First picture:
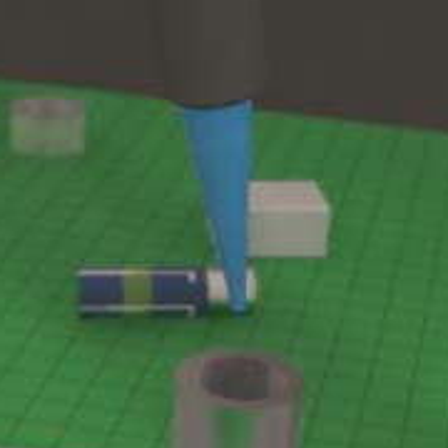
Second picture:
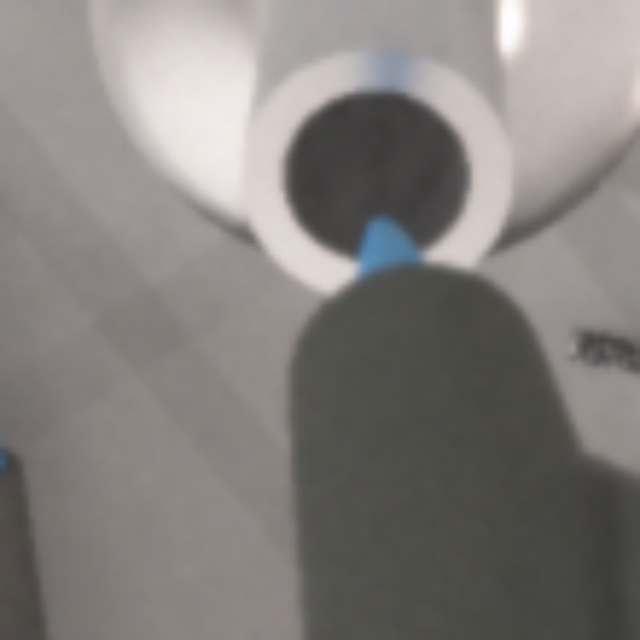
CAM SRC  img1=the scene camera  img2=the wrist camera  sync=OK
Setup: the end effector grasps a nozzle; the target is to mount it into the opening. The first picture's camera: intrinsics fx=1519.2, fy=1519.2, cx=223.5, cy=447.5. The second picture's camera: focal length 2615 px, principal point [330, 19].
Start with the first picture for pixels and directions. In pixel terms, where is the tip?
[238, 307]
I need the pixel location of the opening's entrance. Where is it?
[240, 378]
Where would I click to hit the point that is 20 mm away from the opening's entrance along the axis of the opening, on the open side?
[249, 250]
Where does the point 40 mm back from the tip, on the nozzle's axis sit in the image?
[207, 32]
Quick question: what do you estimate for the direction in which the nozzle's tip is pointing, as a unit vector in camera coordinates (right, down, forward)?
[0.10, 0.82, 0.57]
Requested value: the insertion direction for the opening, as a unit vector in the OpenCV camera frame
[-0.06, 0.86, 0.51]
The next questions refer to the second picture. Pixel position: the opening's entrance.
[376, 177]
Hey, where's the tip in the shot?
[382, 233]
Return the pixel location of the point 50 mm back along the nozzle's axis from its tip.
[443, 498]
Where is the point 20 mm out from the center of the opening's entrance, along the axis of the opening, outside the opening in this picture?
[372, 301]
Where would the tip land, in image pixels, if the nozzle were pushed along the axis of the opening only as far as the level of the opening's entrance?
[384, 167]
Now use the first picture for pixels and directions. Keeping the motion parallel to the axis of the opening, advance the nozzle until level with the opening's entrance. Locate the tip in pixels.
[233, 378]
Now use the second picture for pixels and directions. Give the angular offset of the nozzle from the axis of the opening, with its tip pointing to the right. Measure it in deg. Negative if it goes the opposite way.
-4
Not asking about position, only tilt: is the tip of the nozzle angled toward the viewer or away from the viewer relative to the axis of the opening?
Away
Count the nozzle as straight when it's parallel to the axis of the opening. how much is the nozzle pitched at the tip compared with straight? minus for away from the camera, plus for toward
-10°
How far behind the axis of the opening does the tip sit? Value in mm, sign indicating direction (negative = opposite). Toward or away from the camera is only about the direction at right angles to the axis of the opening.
-0.8
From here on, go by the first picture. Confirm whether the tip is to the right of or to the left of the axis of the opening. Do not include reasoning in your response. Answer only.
Left
